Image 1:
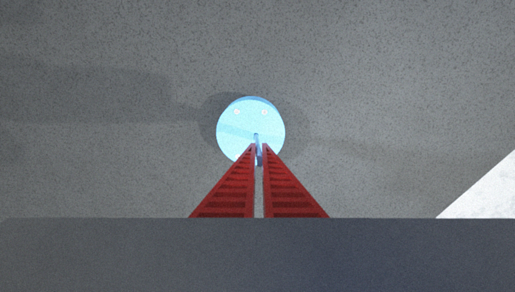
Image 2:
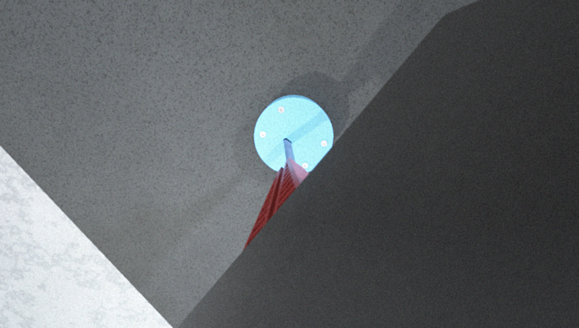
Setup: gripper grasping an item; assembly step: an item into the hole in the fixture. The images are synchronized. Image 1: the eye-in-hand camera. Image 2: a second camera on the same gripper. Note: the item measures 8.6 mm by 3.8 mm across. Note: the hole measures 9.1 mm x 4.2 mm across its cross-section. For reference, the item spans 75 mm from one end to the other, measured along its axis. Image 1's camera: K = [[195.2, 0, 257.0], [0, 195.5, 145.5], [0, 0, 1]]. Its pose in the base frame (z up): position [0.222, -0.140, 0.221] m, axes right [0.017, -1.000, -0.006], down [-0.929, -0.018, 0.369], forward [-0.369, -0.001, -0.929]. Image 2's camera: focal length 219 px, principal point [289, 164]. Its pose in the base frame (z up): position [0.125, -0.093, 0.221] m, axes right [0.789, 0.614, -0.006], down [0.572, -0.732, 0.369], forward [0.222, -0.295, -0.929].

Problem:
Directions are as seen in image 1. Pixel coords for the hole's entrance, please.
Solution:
[256, 137]
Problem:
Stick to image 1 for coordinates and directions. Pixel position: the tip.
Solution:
[256, 137]
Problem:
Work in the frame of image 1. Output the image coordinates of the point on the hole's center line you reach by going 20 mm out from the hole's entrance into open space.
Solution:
[255, 144]
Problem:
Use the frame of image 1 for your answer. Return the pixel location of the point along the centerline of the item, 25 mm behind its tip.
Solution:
[257, 143]
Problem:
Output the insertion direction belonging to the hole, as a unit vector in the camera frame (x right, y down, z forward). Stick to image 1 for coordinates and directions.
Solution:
[0.01, -0.37, 0.93]
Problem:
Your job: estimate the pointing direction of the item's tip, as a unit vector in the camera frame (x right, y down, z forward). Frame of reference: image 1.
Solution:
[-0.04, -0.24, 0.97]
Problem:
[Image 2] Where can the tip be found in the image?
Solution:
[287, 142]
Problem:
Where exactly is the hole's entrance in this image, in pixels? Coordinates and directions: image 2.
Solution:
[287, 142]
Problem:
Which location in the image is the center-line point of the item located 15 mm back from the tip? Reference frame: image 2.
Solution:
[288, 149]
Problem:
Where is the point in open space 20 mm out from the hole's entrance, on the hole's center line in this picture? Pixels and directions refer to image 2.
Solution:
[287, 148]
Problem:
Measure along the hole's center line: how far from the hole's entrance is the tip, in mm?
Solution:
Unclear from this far: roughly 0 to 15 mm. A closer look would help.
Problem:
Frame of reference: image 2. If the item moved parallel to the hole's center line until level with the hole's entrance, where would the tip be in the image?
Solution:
[287, 142]
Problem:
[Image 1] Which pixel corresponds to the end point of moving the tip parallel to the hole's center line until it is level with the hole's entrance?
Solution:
[256, 137]
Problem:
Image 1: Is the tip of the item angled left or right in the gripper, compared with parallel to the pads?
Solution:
left
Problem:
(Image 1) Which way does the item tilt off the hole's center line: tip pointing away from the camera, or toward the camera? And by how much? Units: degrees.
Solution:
8° away
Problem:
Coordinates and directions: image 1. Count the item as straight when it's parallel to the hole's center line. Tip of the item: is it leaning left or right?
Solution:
Left.
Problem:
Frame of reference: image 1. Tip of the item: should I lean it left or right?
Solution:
Right.
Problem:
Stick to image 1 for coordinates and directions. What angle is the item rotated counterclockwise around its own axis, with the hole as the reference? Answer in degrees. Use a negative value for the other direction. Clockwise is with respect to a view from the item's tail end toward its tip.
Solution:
+1
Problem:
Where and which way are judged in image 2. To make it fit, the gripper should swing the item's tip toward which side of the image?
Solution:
Right
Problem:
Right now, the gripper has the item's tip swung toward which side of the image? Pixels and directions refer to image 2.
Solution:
Left
